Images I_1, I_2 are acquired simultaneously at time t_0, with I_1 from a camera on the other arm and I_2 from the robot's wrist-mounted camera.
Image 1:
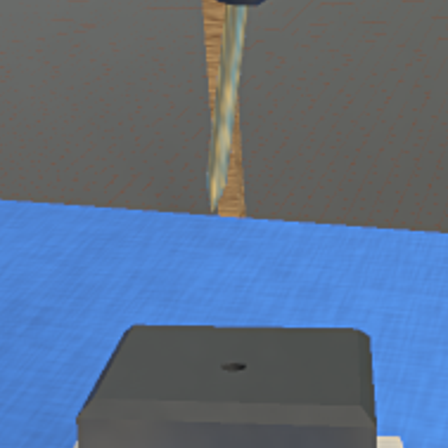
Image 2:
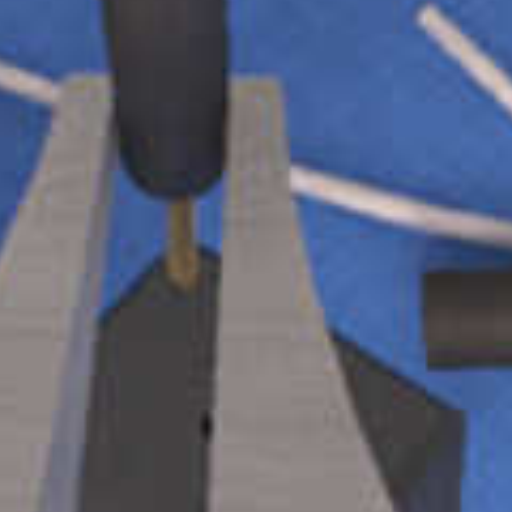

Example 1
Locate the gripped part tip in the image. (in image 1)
(212, 210)
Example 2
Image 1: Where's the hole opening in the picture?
(233, 366)
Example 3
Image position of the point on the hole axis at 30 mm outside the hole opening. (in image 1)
(228, 169)
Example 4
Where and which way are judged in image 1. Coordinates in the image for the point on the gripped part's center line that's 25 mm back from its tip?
(233, 38)
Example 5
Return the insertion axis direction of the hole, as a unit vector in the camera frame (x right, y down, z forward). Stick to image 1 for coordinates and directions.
[0.04, 0.96, 0.29]
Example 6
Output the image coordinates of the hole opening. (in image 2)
(217, 424)
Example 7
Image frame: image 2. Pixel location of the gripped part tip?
(186, 288)
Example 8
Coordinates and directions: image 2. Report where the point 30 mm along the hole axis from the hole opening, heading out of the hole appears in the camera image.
(207, 259)
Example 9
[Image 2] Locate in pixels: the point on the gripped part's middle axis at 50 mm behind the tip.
(167, 51)
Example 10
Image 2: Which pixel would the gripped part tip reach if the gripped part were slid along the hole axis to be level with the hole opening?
(196, 418)
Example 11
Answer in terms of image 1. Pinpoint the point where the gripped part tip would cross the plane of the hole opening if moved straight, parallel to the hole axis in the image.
(217, 368)
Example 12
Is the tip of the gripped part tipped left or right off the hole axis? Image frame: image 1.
left
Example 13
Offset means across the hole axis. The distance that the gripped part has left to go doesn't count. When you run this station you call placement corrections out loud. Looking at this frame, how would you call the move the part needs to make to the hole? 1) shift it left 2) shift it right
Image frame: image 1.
2
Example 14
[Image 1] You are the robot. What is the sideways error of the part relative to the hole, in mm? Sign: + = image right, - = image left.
-2 mm
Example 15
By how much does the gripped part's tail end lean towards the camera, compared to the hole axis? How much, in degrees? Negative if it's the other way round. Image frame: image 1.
11
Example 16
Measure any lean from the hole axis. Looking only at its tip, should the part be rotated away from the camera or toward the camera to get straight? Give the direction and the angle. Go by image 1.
Toward the camera, 11°
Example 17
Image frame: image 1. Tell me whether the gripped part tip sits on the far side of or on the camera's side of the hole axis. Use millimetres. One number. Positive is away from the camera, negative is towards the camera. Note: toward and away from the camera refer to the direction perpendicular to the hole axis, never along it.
-1
